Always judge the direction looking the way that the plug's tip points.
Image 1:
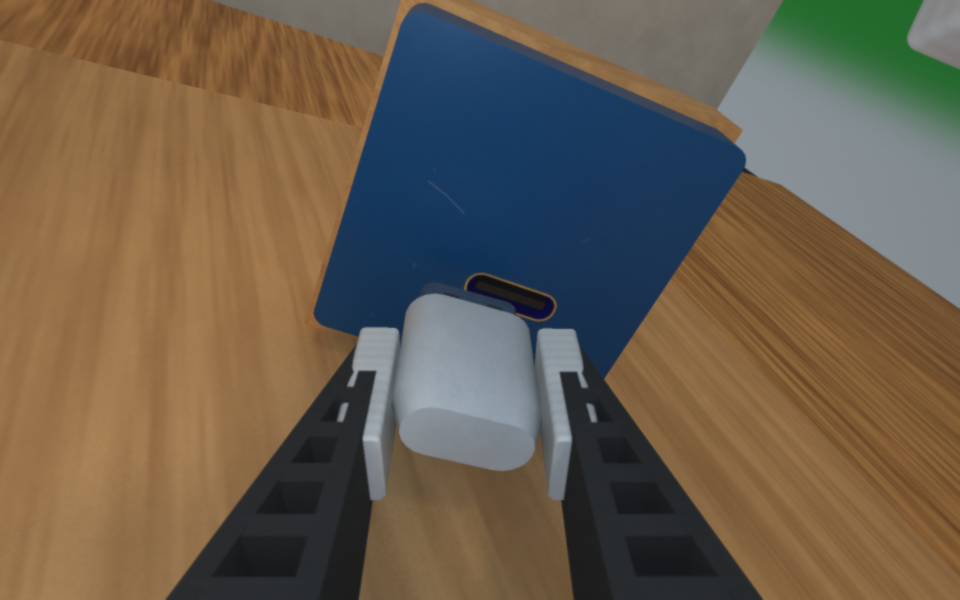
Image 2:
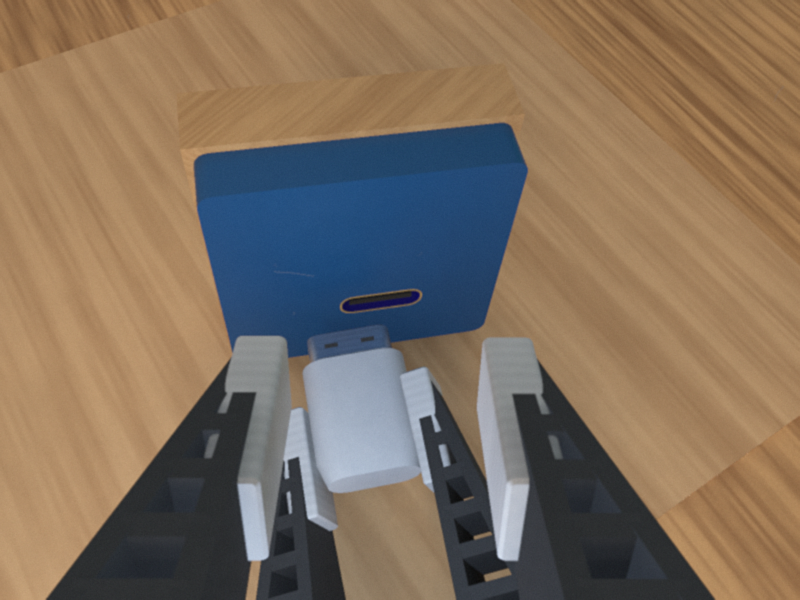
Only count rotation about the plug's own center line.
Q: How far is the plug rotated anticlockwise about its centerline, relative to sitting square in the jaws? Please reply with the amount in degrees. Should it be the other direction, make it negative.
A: -18
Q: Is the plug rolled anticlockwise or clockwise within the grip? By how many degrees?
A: Clockwise, 18°
